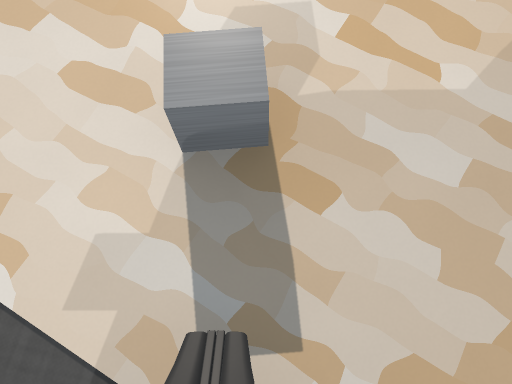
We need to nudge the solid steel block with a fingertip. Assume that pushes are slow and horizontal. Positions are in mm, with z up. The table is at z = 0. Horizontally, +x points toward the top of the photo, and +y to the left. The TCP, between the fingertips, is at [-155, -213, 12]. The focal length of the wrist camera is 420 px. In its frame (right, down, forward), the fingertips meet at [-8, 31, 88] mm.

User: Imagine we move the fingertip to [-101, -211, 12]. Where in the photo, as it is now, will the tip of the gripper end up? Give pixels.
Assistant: [217, 118]

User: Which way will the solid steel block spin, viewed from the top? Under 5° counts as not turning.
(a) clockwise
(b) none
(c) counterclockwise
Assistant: b
